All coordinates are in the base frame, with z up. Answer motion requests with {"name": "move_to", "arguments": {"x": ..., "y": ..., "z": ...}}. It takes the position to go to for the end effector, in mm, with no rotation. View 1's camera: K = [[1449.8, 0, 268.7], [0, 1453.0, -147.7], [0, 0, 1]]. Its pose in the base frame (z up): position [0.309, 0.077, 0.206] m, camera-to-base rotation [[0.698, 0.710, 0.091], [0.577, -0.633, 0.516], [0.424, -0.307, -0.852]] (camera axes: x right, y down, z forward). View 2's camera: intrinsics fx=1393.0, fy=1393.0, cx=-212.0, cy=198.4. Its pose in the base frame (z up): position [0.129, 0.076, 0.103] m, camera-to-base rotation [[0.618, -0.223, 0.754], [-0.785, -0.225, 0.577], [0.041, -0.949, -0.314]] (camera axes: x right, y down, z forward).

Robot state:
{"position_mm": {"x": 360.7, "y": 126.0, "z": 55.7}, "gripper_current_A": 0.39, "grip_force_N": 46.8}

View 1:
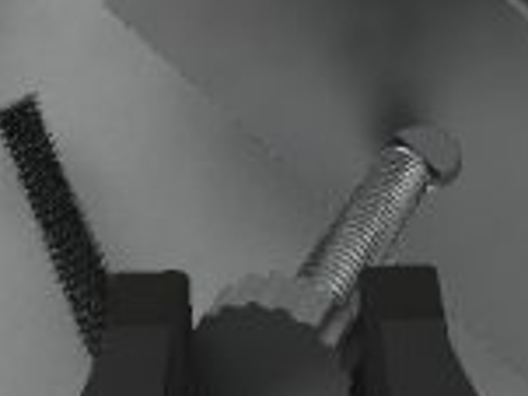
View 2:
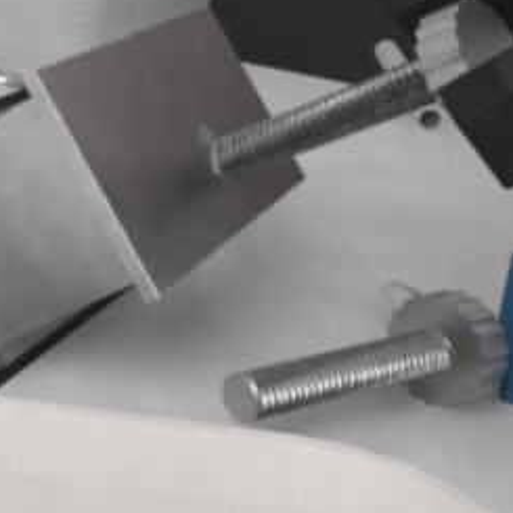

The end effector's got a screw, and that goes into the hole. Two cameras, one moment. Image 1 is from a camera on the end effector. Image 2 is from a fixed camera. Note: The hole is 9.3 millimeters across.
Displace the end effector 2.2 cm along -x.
{"name": "move_to", "arguments": {"x": 338.7, "y": 126.0, "z": 55.7}}

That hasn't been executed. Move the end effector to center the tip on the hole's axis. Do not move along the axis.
{"name": "move_to", "arguments": {"x": 361.7, "y": 127.7, "z": 57.9}}
